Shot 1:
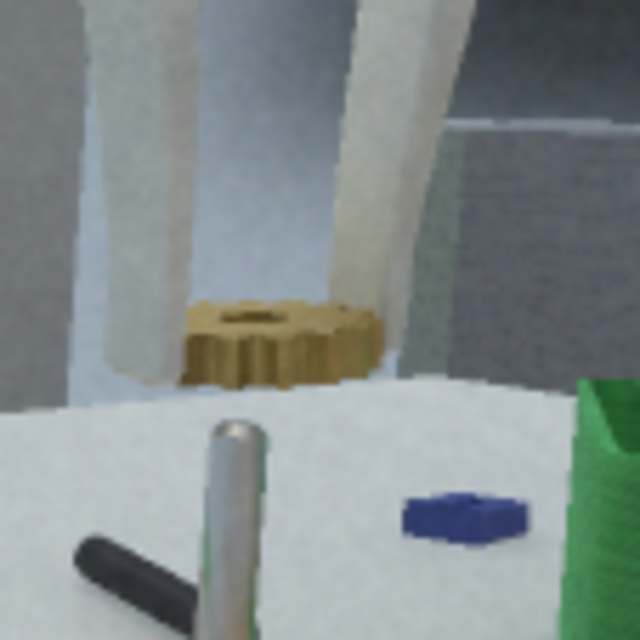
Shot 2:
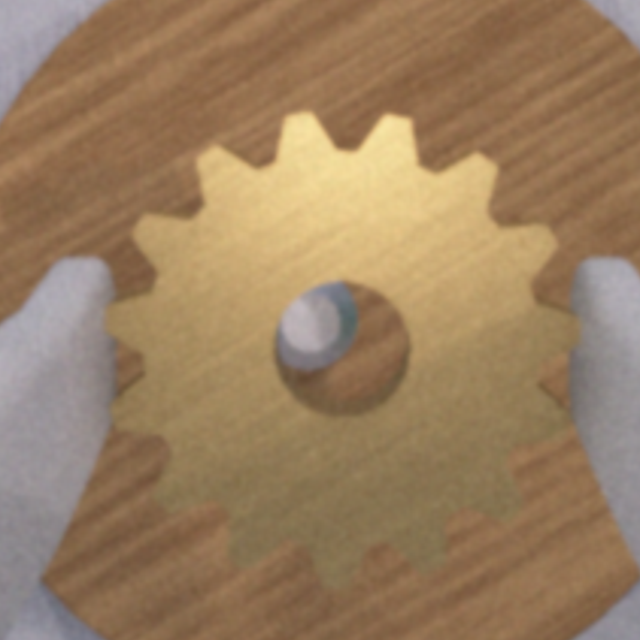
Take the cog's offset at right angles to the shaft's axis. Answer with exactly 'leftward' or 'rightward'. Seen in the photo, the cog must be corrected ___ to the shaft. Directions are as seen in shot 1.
leftward
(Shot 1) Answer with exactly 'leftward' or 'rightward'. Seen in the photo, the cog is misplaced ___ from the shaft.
rightward
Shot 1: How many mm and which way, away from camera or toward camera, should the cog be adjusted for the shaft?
1.3 mm toward the camera.
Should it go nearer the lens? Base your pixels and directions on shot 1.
Yes
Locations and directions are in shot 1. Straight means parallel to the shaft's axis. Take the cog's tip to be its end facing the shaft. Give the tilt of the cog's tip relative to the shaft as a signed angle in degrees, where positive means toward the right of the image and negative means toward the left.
+5°
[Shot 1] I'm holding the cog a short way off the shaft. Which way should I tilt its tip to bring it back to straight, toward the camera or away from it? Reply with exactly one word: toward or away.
toward
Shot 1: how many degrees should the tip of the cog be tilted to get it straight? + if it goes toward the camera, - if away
+4°
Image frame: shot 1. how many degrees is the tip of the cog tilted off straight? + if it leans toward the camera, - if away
-4°
